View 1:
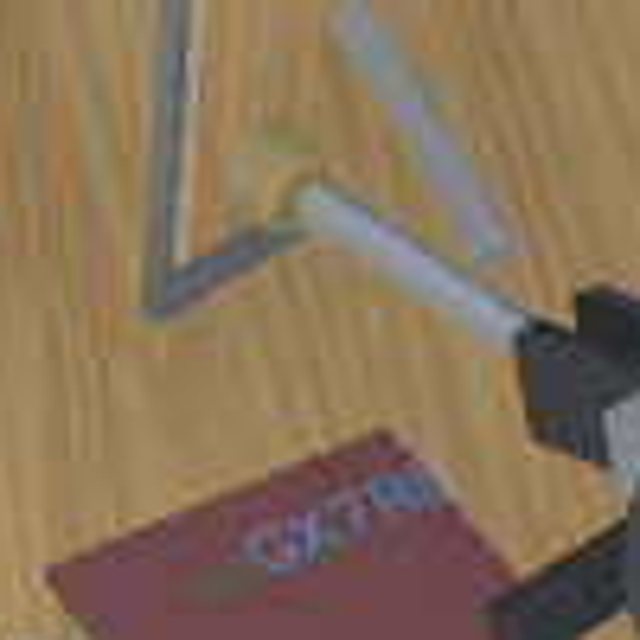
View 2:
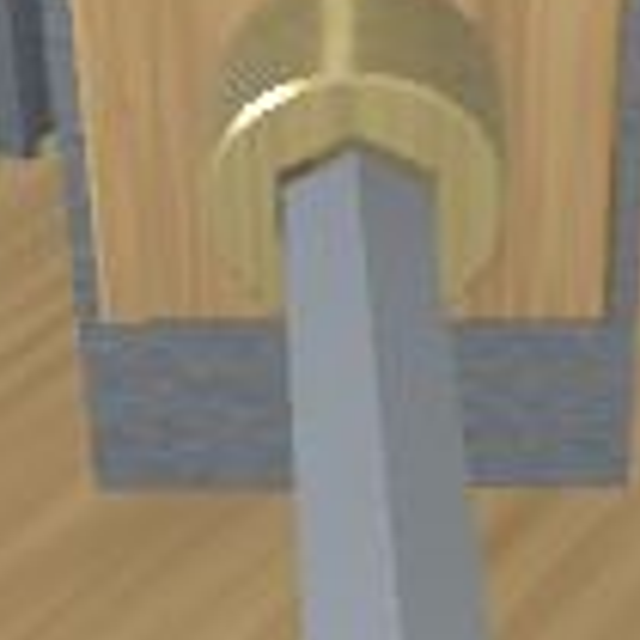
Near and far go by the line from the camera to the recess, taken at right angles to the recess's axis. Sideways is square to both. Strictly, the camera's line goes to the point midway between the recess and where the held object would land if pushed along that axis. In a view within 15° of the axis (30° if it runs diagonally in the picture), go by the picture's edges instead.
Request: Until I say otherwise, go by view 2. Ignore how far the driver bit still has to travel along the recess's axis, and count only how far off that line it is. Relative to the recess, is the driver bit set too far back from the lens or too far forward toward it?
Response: Too far forward toward the lens, 0.7 mm.
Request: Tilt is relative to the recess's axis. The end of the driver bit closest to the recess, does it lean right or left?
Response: It leans left.
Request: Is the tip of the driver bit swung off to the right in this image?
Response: No.
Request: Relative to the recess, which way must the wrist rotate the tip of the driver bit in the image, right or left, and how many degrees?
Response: Right, 4 degrees
